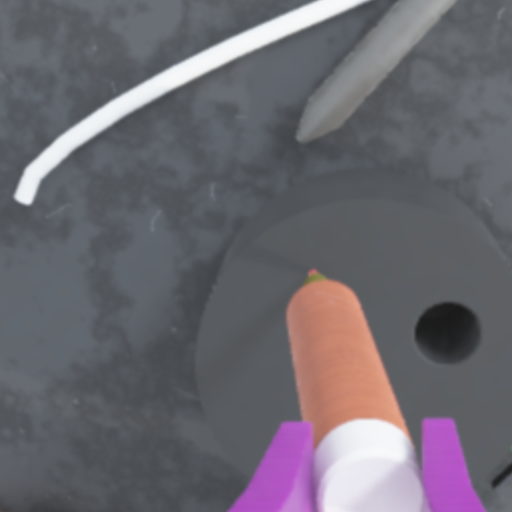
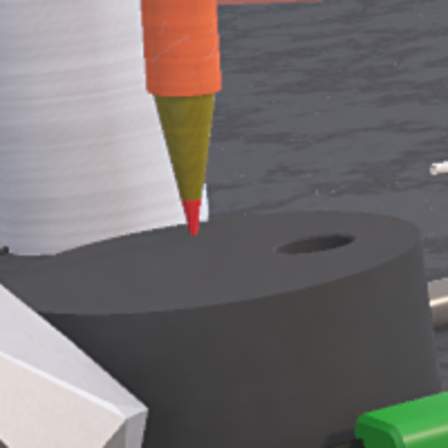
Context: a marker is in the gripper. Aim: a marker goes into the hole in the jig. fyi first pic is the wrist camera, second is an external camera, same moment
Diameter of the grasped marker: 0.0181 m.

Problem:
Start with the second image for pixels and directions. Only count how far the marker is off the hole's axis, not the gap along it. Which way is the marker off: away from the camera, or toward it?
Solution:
away
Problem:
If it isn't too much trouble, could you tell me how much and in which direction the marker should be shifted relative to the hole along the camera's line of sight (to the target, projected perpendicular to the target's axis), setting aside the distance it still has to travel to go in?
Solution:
31.2 mm toward the camera
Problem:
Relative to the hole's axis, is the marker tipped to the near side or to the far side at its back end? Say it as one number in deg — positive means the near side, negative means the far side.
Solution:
2
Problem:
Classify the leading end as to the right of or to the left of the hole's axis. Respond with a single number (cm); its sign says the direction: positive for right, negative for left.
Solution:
-2.84
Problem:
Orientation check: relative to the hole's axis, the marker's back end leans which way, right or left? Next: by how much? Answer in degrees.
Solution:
right, 5°
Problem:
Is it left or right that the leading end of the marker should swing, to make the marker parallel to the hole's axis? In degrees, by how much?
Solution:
right, 5°
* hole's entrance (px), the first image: (447, 334)
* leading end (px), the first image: (312, 273)
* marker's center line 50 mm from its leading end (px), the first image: (329, 336)
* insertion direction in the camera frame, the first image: [-0.08, -0.30, 0.95]
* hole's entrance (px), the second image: (314, 243)
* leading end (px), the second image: (193, 233)
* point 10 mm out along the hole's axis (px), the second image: (308, 202)
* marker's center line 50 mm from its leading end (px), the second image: (179, 31)
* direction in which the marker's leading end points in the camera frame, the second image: [0.01, 0.94, 0.33]
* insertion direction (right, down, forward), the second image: [0.11, 0.95, 0.31]
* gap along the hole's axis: 0.02 cm
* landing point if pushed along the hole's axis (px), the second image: (193, 234)
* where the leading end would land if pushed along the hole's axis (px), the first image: (312, 273)
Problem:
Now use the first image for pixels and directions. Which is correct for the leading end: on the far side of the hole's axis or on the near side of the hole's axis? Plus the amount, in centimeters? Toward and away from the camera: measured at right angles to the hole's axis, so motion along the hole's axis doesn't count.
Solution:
near side, 2.33 cm
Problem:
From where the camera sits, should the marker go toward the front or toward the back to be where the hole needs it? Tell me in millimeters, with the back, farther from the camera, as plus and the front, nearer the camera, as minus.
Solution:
+23.3 mm
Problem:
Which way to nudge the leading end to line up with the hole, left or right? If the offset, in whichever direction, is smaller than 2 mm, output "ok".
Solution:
right
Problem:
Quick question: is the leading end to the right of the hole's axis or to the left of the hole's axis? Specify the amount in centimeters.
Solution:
left, 3.52 cm
